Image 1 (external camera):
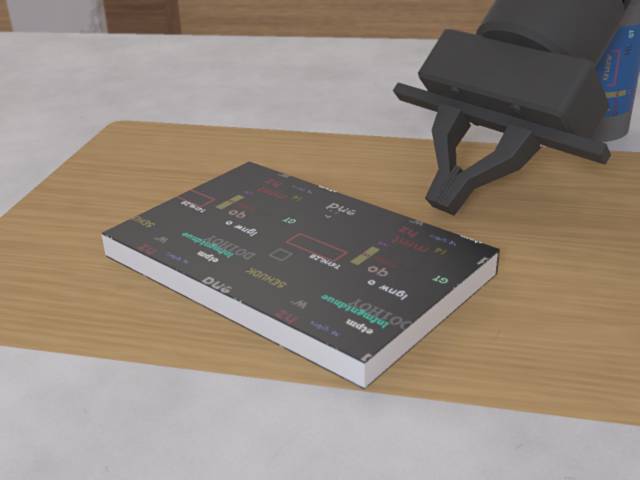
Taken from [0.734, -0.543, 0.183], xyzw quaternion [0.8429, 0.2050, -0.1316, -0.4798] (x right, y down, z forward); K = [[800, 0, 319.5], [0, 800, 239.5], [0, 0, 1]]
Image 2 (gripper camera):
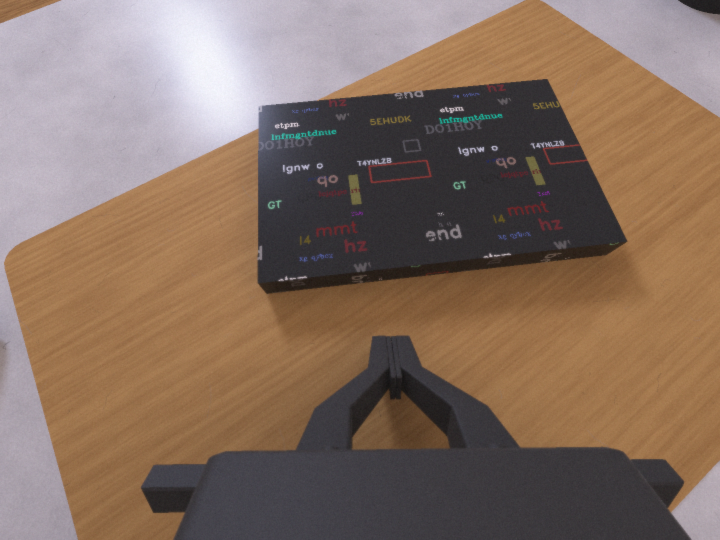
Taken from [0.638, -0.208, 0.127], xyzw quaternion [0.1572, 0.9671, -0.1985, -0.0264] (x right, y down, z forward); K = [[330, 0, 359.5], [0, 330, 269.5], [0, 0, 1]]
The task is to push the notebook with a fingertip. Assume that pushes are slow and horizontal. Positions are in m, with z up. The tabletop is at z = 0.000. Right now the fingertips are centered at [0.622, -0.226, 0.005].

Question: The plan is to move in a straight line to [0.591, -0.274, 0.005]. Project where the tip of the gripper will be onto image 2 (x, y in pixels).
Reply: [419, 215]

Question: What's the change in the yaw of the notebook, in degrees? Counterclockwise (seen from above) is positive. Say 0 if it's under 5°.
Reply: 0

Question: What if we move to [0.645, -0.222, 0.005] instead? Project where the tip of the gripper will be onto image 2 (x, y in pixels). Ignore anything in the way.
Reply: [333, 376]

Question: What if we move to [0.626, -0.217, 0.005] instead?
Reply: [389, 372]

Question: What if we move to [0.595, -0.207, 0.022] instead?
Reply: [499, 368]
